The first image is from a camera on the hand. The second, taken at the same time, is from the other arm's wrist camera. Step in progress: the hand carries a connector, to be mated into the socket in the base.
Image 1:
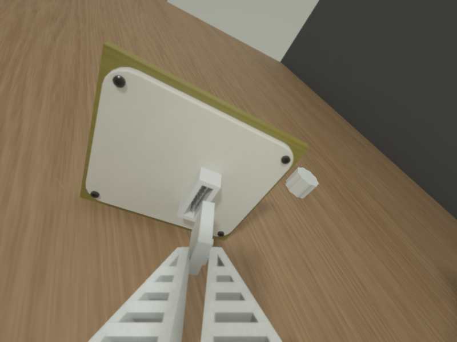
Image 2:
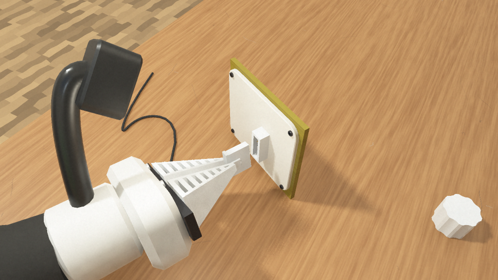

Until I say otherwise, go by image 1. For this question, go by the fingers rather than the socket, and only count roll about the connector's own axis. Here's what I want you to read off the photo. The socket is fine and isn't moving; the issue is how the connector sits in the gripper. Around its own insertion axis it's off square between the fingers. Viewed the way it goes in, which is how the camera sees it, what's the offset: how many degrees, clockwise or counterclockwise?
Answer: 18 degrees clockwise

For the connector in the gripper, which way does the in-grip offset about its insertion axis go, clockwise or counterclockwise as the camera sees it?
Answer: clockwise

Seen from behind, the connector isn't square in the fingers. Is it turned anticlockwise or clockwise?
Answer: clockwise

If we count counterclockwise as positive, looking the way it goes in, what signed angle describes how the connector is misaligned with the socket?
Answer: 10°

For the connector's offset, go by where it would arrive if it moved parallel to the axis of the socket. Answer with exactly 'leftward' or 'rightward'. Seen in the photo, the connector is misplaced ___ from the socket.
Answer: rightward

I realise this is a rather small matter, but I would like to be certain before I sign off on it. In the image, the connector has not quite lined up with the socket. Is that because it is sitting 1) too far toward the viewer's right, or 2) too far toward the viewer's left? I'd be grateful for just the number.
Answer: 1

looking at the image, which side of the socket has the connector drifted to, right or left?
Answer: right
